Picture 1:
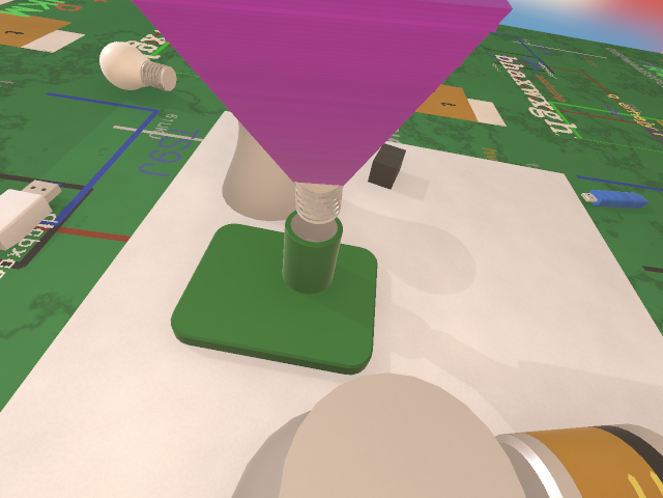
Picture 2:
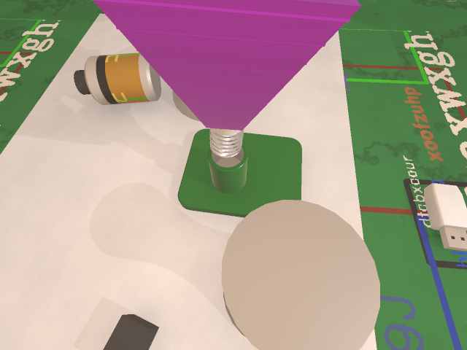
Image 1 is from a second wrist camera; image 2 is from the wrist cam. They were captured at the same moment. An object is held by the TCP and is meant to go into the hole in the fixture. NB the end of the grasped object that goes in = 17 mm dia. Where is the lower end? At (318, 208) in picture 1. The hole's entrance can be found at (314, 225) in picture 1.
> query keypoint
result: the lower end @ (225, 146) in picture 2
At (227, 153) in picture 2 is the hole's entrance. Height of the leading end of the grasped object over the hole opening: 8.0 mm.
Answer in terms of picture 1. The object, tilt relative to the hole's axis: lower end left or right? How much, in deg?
Right, 3.8 degrees
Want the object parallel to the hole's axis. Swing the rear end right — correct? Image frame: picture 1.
Yes
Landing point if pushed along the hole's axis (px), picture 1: (316, 223)
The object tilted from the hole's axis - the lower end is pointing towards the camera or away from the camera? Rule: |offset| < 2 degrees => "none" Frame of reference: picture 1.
Away
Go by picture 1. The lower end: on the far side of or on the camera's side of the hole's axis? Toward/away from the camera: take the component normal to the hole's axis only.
Far side
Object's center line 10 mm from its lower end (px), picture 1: (319, 188)
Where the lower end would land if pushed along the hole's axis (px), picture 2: (226, 154)
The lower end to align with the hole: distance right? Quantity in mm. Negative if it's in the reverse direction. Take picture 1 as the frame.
-0.6
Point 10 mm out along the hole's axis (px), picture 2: (226, 142)
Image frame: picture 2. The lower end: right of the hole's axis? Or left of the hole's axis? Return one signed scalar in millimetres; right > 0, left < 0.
-0.7
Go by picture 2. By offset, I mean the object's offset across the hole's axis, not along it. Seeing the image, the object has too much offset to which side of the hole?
The left
